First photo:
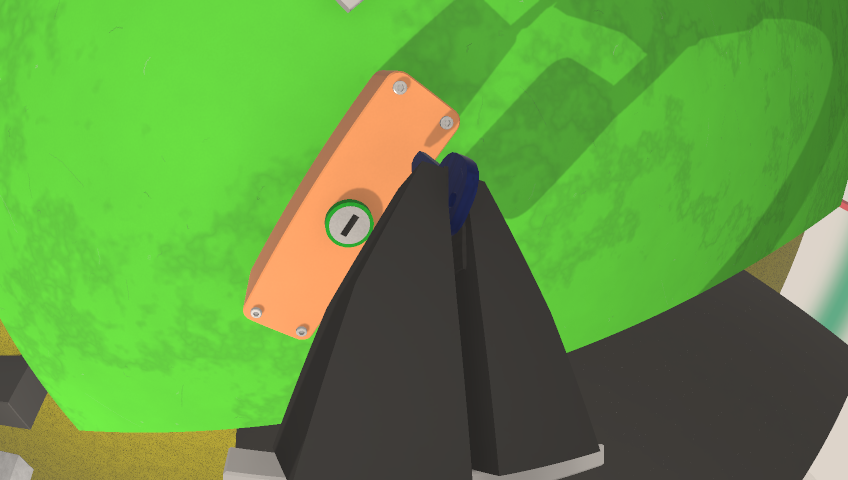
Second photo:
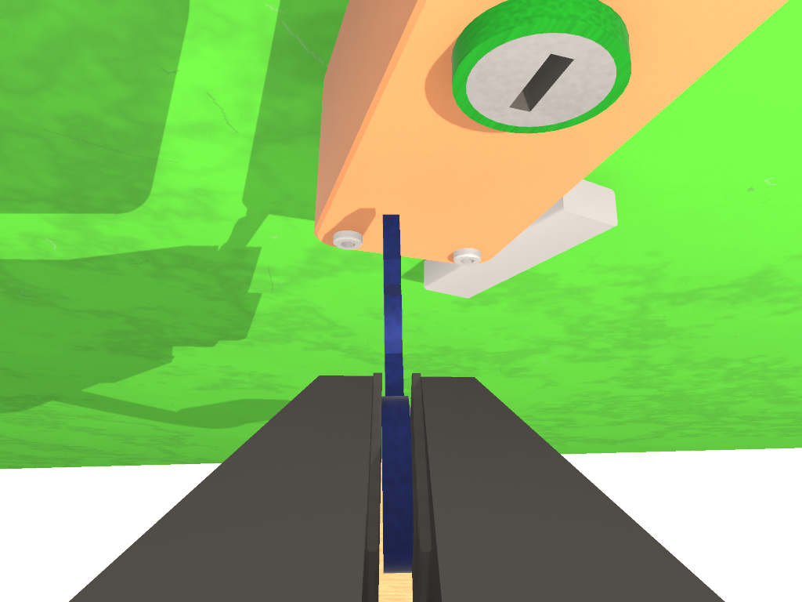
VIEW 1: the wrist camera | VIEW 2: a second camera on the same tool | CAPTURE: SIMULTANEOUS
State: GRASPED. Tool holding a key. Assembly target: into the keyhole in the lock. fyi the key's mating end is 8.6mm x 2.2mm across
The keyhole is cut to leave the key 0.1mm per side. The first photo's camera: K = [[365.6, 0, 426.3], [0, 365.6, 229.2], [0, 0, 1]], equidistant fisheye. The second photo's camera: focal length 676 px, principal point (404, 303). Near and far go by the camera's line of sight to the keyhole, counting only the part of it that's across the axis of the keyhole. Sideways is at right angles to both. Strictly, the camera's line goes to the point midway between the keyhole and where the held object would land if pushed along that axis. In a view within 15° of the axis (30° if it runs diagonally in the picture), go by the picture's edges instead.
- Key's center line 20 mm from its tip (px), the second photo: (393, 359)

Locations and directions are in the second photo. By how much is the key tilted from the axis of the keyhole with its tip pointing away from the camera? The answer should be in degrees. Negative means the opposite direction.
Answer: -1
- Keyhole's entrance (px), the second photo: (539, 84)
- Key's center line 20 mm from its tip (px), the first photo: (432, 177)
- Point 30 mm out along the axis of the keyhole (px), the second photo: (557, 381)
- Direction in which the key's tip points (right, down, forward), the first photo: [-0.27, -0.40, 0.88]
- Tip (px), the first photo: (415, 161)

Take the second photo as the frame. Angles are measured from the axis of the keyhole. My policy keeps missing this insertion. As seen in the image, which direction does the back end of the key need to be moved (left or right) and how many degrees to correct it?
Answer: Left, 2 degrees

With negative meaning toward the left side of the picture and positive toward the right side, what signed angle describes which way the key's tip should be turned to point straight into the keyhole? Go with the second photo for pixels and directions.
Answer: +2°

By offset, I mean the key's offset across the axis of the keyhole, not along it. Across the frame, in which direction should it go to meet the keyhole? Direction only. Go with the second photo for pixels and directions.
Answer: right
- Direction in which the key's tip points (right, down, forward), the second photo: [-0.02, -0.95, 0.31]
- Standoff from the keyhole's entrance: 1.1 mm
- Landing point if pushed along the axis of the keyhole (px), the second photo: (391, 211)
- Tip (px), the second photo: (390, 218)

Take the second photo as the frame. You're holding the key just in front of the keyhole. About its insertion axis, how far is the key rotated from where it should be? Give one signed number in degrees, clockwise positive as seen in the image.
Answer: -16°

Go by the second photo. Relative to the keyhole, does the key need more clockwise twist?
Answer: Yes.
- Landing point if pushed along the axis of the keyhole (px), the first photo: (414, 160)
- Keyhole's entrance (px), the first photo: (349, 225)
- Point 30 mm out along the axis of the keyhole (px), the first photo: (362, 269)

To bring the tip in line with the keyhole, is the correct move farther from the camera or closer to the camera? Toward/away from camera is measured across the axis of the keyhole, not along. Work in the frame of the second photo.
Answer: Closer

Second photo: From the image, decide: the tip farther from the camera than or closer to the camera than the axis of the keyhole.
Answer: Farther
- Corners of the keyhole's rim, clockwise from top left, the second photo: (550, 53), (574, 58), (530, 111), (508, 107)

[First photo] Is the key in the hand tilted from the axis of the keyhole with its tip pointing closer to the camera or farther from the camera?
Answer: Farther

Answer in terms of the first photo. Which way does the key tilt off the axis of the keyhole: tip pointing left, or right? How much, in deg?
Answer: 1 degree right

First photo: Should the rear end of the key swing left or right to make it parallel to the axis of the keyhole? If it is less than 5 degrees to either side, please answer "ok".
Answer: ok
